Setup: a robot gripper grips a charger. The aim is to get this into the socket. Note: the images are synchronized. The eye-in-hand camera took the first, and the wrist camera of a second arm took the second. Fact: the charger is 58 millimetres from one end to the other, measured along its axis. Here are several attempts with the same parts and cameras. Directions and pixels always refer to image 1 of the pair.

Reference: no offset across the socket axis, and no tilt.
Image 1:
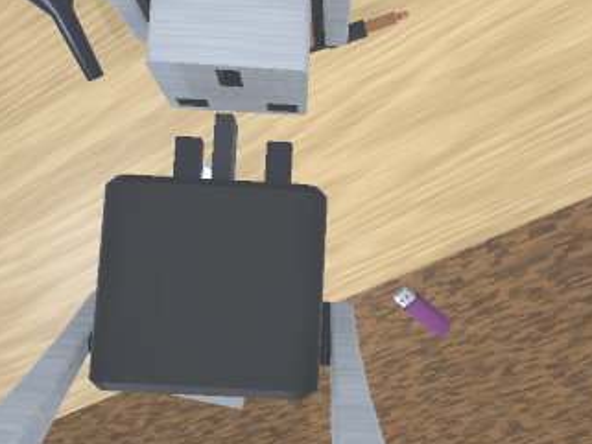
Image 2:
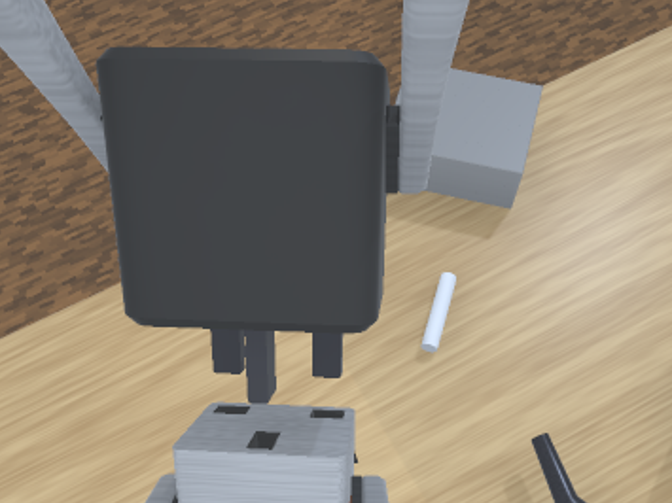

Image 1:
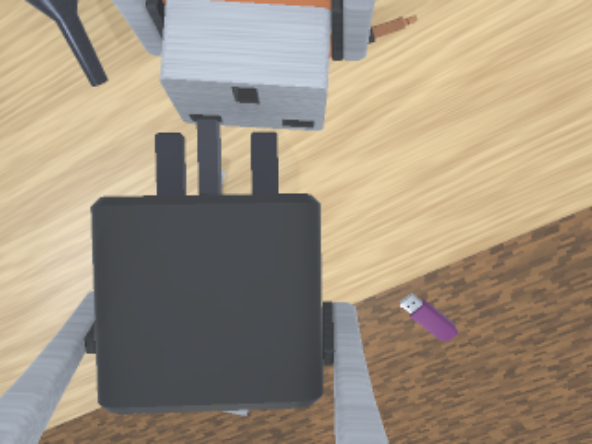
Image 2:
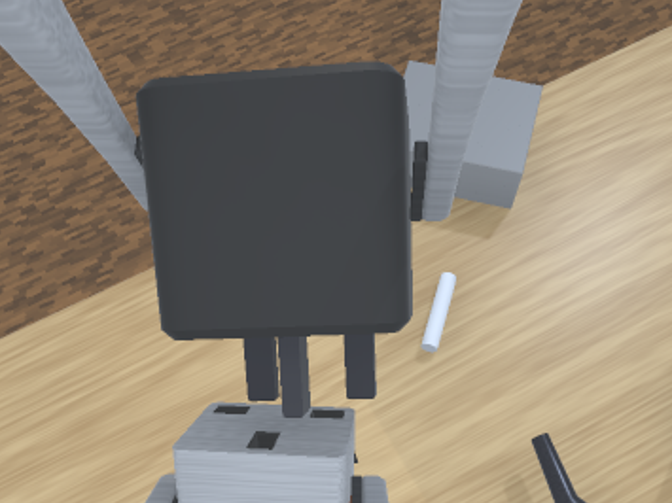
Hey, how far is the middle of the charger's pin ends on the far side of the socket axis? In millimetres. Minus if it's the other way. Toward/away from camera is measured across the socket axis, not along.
-0.7

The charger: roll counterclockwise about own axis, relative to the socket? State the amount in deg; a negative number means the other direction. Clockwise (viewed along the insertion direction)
-2.0

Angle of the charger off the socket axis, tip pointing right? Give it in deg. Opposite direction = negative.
-5.2
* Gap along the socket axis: 5.4 mm

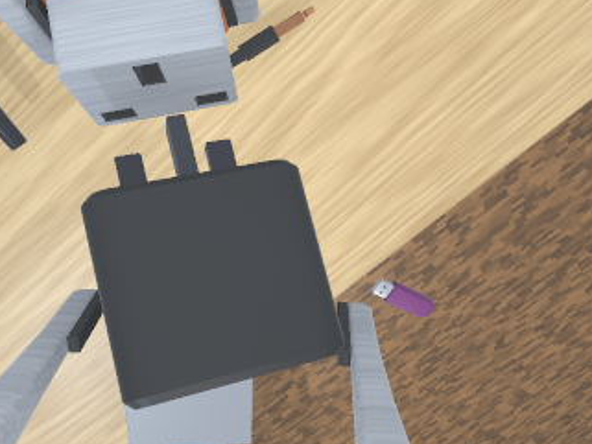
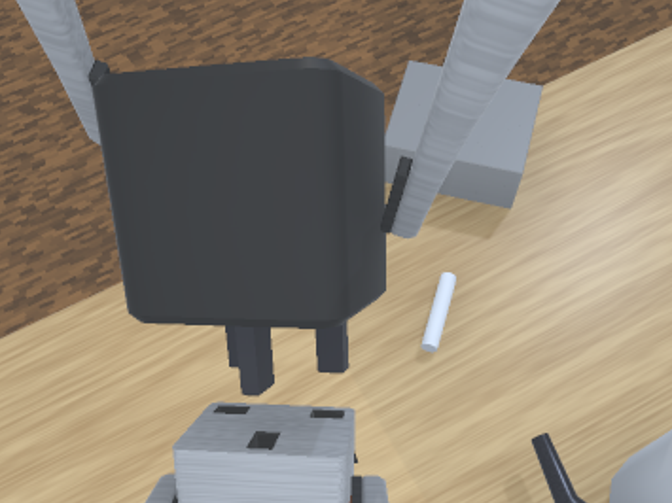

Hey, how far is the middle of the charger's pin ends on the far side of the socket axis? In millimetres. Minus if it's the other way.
7.2

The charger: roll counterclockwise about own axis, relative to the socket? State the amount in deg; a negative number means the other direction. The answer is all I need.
-11.6

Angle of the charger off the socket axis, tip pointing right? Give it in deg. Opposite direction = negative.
-2.8
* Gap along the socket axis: 8.1 mm

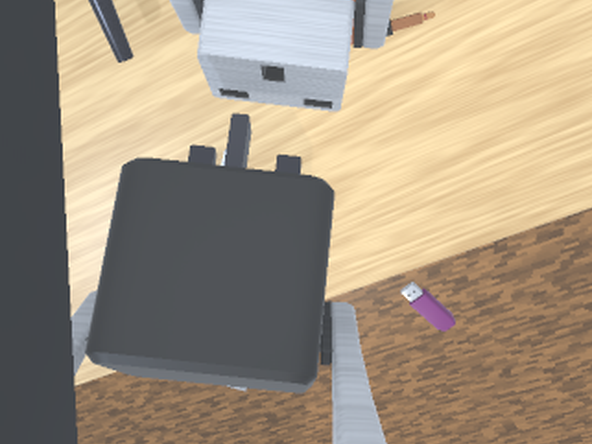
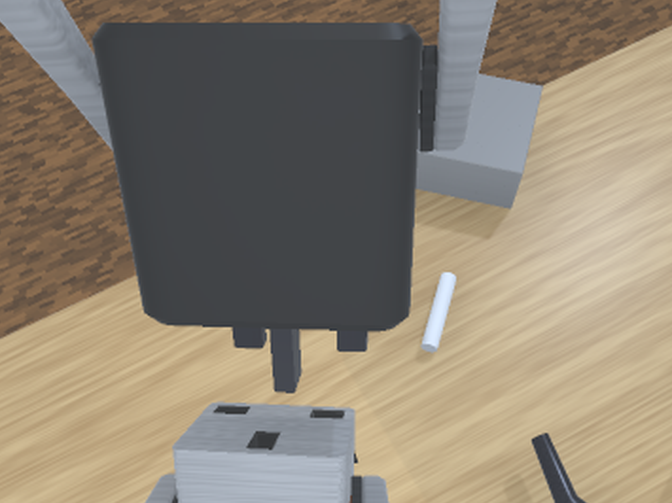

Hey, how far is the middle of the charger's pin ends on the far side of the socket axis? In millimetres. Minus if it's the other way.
-1.4

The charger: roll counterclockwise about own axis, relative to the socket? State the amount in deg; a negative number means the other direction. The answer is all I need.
0.0

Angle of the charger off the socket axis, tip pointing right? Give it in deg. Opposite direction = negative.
0.7
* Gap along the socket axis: 14.1 mm

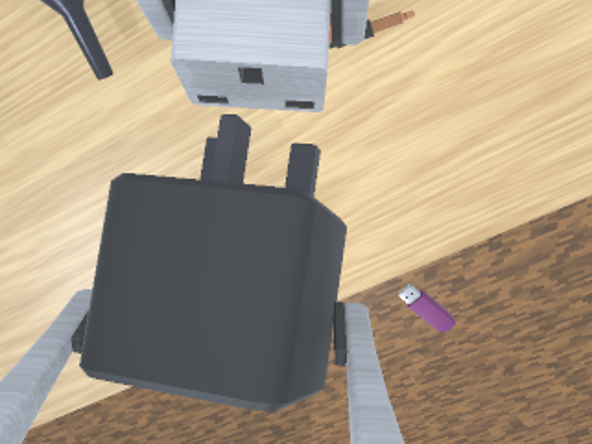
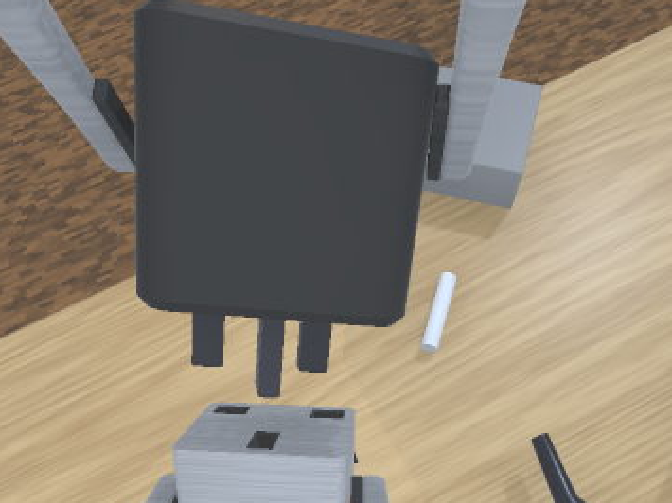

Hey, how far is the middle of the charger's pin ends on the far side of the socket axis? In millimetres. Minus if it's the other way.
-5.3

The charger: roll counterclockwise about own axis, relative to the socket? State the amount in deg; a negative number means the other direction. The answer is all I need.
16.2

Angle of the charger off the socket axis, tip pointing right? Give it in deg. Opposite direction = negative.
5.1
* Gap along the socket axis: 12.0 mm

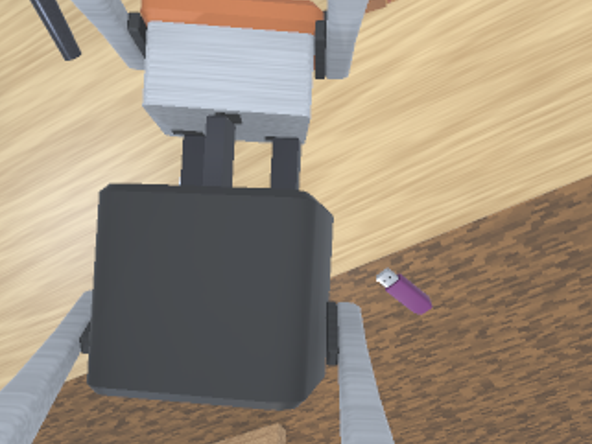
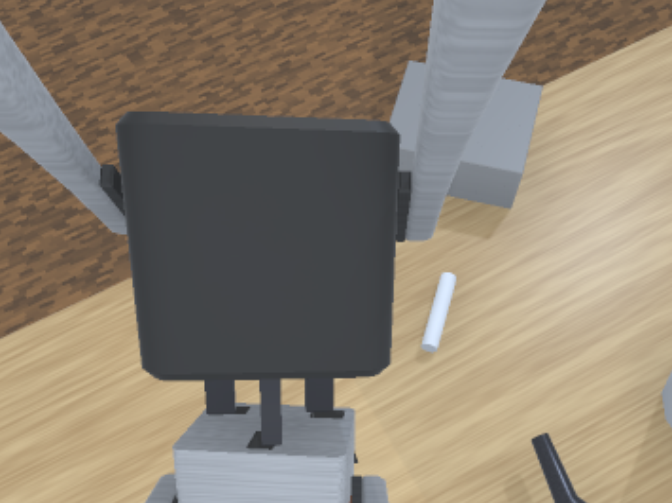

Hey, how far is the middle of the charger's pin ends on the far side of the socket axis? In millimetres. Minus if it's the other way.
0.1

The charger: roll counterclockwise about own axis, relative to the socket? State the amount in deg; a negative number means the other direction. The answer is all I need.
12.0

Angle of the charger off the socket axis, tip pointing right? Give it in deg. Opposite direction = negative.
0.0
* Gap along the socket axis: 0.1 mm
